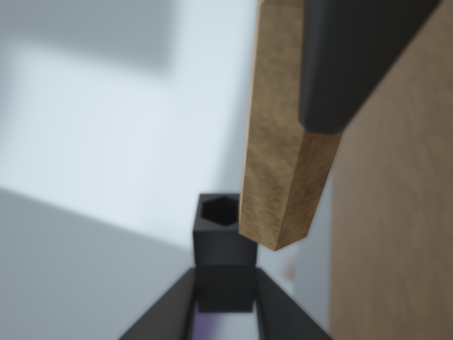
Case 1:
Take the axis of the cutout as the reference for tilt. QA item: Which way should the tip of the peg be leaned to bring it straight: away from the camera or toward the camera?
The tip should be leaned 12° toward the camera.
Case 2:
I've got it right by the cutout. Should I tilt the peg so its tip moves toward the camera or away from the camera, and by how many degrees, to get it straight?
Tip toward the camera, 12°
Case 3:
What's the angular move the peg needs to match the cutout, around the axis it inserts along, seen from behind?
3 degrees counterclockwise
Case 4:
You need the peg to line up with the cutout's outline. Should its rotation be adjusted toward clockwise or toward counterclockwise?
It should be adjusted toward counterclockwise.
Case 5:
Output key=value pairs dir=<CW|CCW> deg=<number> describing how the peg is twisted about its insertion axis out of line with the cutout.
dir=CW deg=3
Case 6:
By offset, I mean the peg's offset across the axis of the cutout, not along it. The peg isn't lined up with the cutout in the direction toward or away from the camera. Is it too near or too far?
Too near
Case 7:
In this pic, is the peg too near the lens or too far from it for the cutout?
Too near
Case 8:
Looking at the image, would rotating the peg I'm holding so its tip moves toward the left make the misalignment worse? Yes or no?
Yes
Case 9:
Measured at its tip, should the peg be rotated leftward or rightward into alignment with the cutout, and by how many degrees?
Rightward, 3°
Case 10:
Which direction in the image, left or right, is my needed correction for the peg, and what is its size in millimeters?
Left, 12.9 mm
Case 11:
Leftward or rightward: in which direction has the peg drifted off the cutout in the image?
Rightward
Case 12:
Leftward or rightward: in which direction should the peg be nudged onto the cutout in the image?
Leftward
